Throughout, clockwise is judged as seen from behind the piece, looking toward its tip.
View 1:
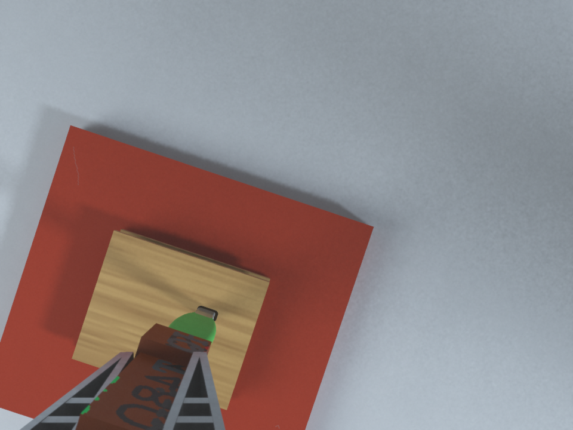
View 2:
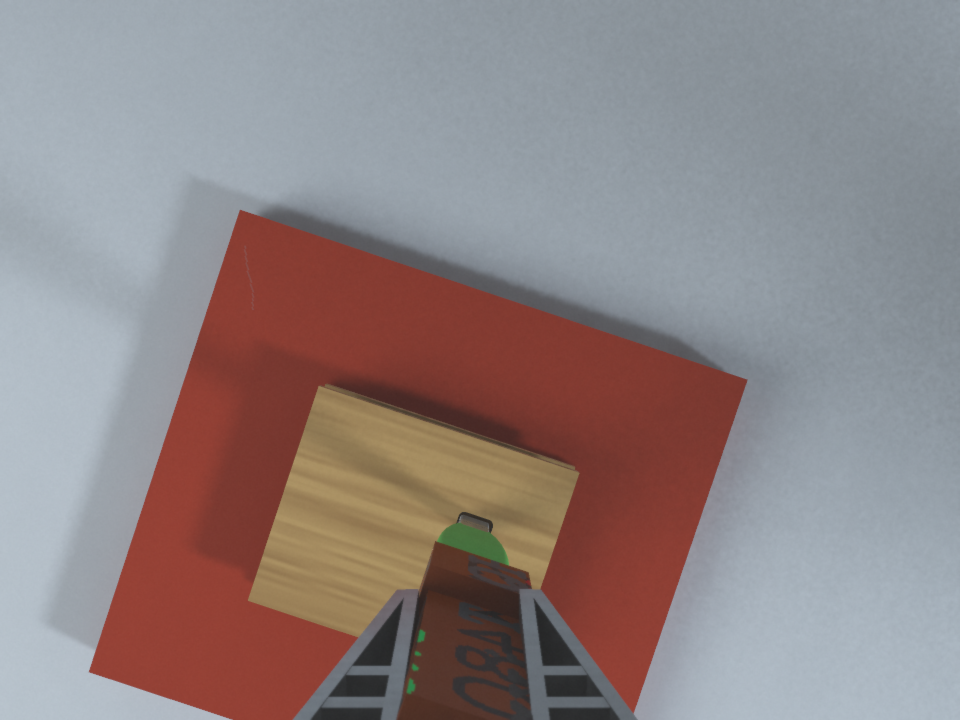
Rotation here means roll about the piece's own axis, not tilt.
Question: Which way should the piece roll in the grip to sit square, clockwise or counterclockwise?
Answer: Counterclockwise
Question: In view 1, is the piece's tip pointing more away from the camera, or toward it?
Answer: Away
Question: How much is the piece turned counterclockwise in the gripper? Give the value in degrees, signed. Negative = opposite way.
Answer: -18
